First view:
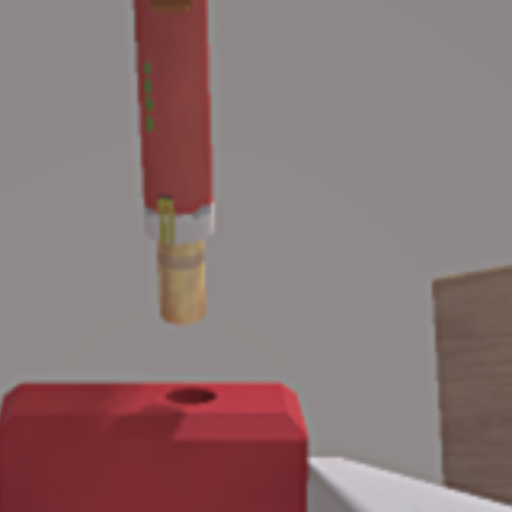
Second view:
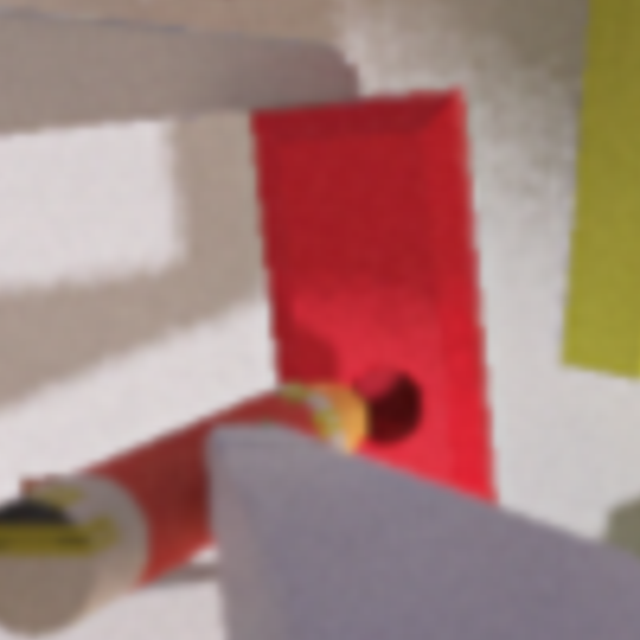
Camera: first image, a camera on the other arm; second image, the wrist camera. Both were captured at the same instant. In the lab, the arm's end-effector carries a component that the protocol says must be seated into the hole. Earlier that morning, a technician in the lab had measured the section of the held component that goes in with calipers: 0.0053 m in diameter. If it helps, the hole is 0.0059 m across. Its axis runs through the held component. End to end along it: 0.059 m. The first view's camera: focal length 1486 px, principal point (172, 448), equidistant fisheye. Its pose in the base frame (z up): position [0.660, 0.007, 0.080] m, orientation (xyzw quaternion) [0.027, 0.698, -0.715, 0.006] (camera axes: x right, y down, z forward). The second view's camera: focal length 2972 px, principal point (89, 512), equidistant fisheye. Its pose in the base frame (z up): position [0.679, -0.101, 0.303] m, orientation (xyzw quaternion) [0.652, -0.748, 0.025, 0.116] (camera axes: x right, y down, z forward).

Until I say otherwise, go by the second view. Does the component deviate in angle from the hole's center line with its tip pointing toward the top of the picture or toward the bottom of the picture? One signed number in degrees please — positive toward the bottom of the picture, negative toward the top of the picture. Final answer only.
1
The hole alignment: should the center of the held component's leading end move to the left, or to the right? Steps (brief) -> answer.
Tip at (331, 419), hole at (384, 406)
Gap along the axis ≈ 10.6 mm
Pushed straight in, it lands at (346, 396)
Its miss has a component of 38.1 px to the left
Scale that way ≈ 13.25 px/mm
Offset = 38.1 / 13.25 = 2.9 mm
Final answer: Right
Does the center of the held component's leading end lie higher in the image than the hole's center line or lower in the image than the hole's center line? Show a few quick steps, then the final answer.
Tip at (331, 419), hole at (384, 406)
Gap along the axis ≈ 10.6 mm
Pushed straight in, it lands at (346, 396)
Its miss has a component of 8.7 px toward the top of the picture
Scale that way ≈ 13.15 px/mm
Offset = 8.7 / 13.15 = 0.7 mm
Final answer: Higher
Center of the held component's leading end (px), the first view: (183, 314)
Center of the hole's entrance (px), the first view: (190, 395)
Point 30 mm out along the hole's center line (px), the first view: (191, 140)
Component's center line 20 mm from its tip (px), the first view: (176, 147)
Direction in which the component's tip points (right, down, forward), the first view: [0.04, 0.86, 0.51]
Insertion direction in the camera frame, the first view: [0.00, 0.93, 0.37]
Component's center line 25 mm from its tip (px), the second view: (225, 471)
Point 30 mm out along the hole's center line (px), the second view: (343, 480)
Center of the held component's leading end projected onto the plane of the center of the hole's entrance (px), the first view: (182, 403)
